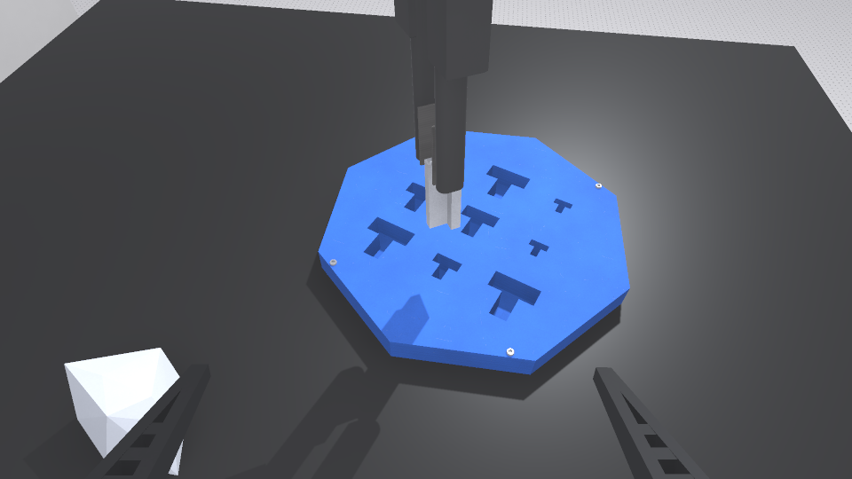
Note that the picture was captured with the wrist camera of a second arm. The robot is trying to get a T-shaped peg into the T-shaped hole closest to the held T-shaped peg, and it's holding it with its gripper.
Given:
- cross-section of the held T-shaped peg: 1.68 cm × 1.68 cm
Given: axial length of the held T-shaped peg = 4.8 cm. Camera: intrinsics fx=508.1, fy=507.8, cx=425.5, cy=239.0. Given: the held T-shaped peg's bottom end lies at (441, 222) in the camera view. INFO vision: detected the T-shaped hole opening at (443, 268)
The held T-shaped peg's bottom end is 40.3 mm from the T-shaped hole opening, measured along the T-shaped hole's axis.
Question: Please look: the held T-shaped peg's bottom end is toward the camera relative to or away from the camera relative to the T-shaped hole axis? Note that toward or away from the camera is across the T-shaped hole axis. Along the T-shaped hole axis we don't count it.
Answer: Away
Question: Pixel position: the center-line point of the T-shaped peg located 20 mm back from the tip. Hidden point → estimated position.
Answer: (441, 197)
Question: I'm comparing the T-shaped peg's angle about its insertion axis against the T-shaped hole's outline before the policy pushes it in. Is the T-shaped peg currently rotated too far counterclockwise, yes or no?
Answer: No.
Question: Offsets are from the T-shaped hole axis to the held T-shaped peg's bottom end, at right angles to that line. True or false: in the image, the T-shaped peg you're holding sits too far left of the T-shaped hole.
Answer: True
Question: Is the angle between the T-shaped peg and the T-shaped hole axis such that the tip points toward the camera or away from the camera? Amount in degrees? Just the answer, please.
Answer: Toward, 2.9°
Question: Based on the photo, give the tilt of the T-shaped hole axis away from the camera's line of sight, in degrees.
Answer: 37.3°
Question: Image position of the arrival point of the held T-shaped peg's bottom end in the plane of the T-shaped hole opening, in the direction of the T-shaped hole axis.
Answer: (439, 264)
